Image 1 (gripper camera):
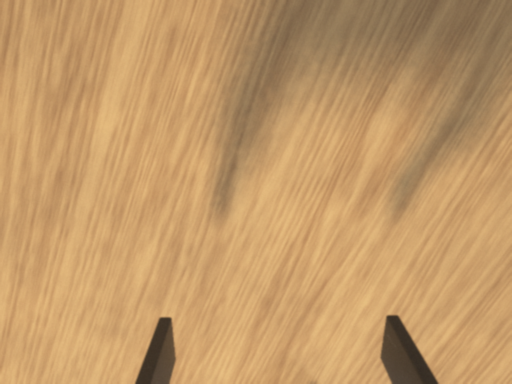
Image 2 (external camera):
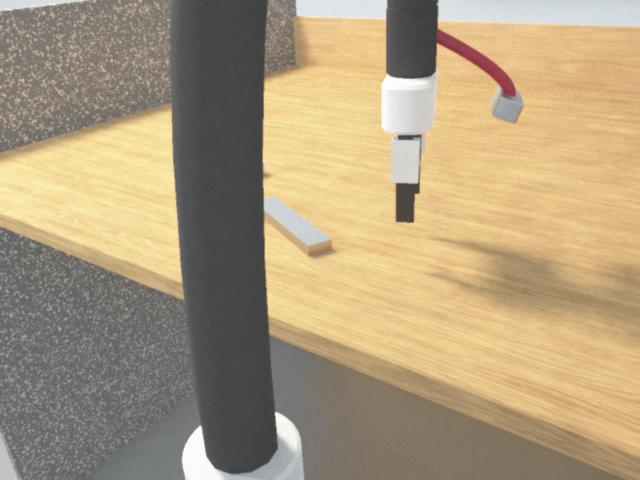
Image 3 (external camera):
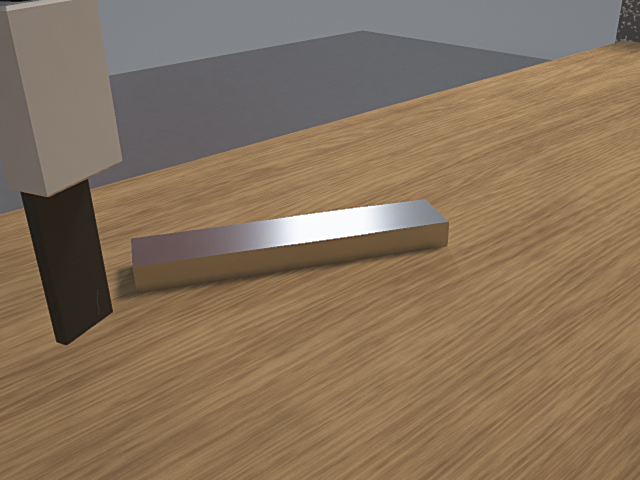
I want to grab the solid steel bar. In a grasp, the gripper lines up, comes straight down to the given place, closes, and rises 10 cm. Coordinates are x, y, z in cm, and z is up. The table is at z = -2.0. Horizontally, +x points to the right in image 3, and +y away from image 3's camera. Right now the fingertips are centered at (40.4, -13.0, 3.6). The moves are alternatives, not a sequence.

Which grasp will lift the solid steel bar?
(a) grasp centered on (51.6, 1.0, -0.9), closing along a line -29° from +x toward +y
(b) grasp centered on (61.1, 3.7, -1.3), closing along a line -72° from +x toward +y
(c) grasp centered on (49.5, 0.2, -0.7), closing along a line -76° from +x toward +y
(c)

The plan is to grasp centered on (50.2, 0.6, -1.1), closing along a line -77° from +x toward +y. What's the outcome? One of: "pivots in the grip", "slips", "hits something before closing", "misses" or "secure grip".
secure grip

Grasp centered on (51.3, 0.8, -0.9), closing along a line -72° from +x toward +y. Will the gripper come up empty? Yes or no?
No

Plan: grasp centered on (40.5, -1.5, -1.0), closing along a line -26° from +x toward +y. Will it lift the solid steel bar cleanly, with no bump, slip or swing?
No

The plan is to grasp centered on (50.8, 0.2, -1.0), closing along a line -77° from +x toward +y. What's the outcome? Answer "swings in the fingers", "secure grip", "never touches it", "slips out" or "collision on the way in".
secure grip

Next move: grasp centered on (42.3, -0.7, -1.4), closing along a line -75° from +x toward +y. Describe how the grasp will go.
It swings in the fingers, since they grip too far from its center of mass.
